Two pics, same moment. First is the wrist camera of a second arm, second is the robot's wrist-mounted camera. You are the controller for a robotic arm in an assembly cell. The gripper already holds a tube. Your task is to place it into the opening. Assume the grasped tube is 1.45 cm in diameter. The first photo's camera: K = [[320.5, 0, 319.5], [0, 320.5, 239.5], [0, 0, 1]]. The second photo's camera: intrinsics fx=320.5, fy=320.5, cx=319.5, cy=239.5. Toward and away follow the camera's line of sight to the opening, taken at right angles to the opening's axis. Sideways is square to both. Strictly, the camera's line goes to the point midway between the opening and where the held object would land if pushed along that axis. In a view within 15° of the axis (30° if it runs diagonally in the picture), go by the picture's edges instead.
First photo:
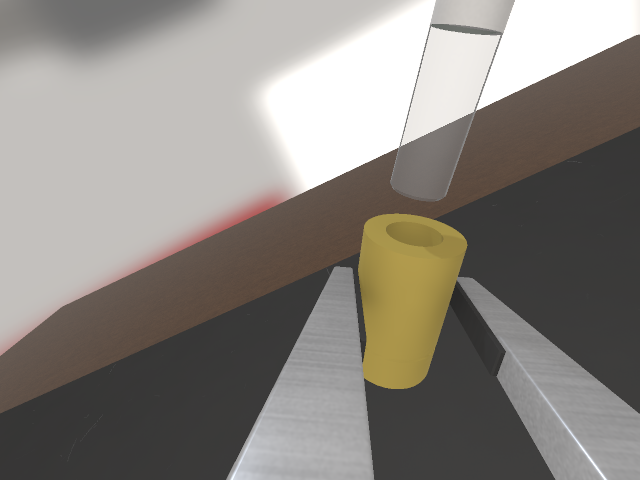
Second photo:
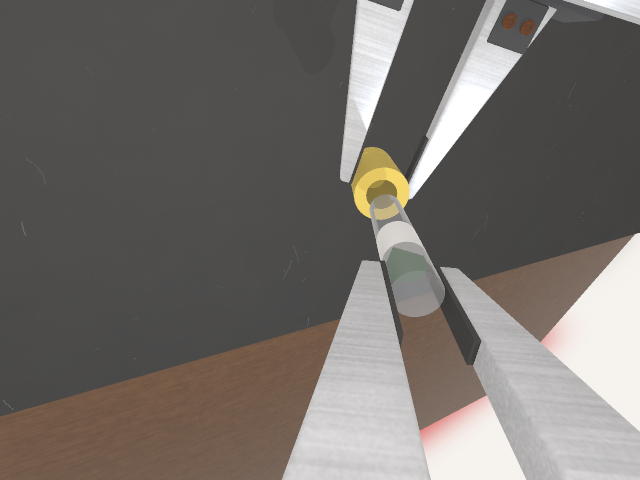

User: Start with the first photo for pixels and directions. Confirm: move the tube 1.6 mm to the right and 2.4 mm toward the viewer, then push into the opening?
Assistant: Not yet. Tilt the tube's rear end 4.5° to the left, pivoting on its tip. Then make that move, and push it straight in.
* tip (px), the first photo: (416, 190)
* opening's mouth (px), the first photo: (414, 233)
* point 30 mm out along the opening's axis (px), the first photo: (440, 115)
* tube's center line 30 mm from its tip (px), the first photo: (455, 61)
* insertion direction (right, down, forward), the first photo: [-0.06, 0.89, 0.46]
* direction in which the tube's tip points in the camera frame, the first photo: [-0.13, 0.85, 0.51]
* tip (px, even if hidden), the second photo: (385, 208)
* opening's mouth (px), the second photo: (381, 194)
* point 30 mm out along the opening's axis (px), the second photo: (392, 219)
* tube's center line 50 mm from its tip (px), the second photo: (403, 257)
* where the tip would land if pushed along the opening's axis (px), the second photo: (381, 200)
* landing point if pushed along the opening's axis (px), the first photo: (408, 228)
